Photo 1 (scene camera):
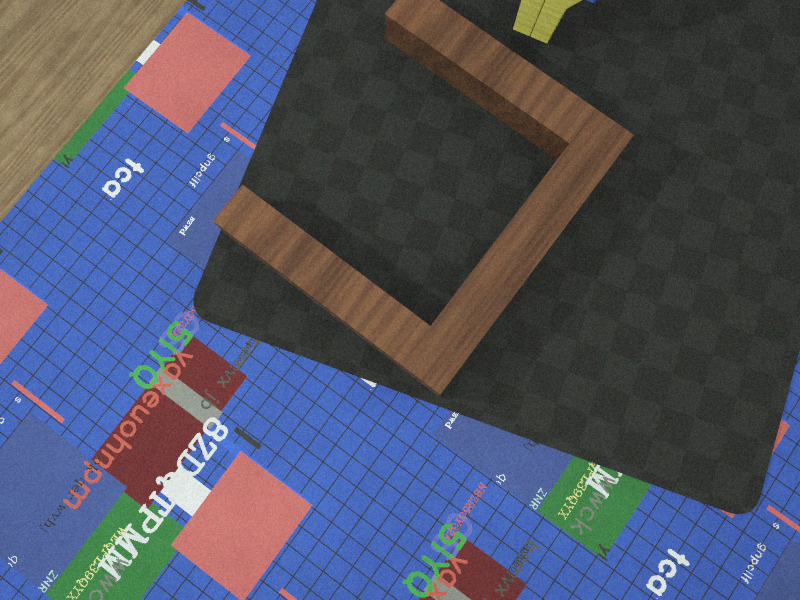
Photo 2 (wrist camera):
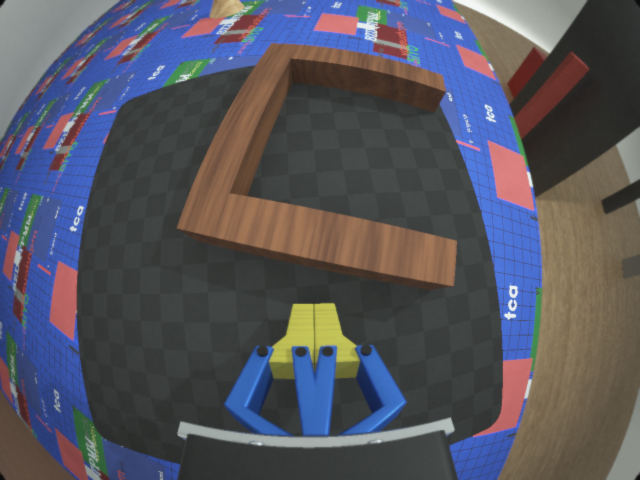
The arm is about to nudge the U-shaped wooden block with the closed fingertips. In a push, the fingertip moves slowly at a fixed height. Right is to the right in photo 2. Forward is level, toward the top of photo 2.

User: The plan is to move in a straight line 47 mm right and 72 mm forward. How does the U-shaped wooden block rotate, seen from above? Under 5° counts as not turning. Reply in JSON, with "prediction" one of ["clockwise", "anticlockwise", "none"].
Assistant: {"prediction": "anticlockwise"}

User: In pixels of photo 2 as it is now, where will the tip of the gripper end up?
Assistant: [393, 184]

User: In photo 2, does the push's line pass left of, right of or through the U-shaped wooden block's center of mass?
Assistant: Right of it
